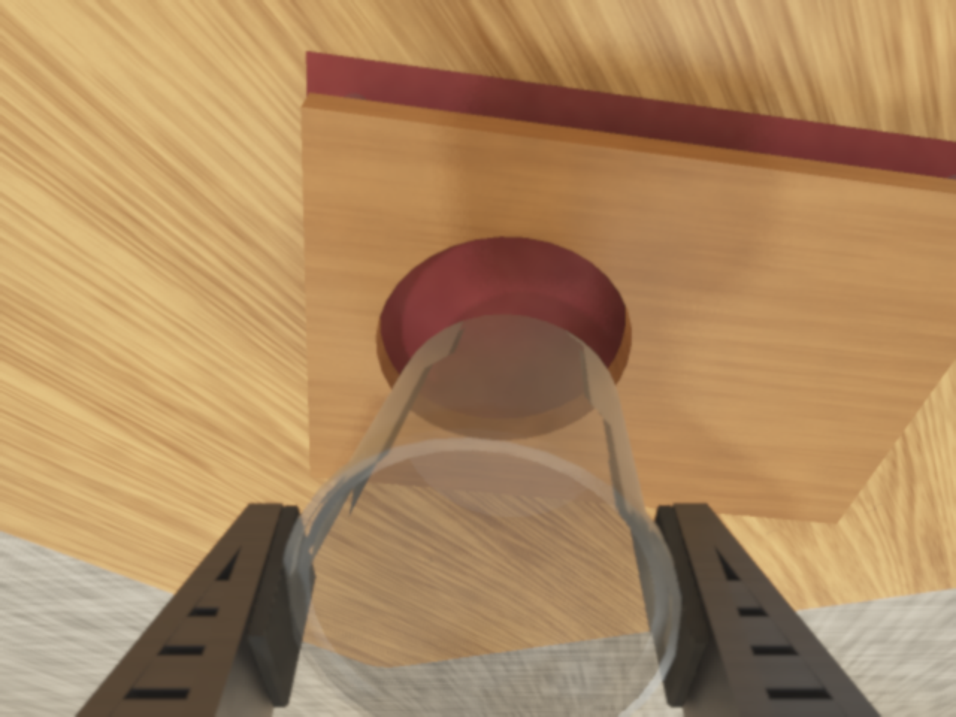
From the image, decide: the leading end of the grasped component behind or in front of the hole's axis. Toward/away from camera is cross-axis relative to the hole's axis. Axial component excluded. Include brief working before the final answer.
Leading end at (505, 422), hole at (503, 350)
Gap along the axis ≈ 15.7 mm
Pushed straight in, it lands at (503, 365)
Its miss has a component of 15.0 px away from the viewer
Scale that way ≈ 4.18 px/mm
Offset = 15.0 / 4.18 = 3.6 mm
Final answer: behind

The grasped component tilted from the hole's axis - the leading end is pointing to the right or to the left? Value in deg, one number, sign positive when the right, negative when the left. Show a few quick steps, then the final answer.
Leading end at (505, 422)
30 mm back along its center line: (489, 528)
If it were straight, that would be at (512, 574)
The difference has a component of 21.0 px to the left
At about 7.45 px/mm, that's 21.0 / 7.45 = 2.8 mm
Its tail end leans asin(2.8 / 30) = 5° that way, so its leading end points to the right
Final answer: +5

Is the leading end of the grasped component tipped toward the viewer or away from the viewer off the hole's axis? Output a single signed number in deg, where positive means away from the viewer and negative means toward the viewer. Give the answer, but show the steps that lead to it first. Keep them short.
Leading end at (505, 422)
30 mm back along its center line: (489, 528)
If it were straight, that would be at (512, 574)
The difference has a component of 38.2 px toward the viewer
At about 4.55 px/mm, that's 38.2 / 4.55 = 8.4 mm
Its tail end leans asin(8.4 / 30) = 16° that way, so its leading end points away from the viewer
Final answer: +16
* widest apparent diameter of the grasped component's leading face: 228 px
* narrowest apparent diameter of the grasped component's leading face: 202 px
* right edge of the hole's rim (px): (631, 344)
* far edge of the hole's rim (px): (507, 440)
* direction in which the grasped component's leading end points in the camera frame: [0.11, -0.38, 0.92]
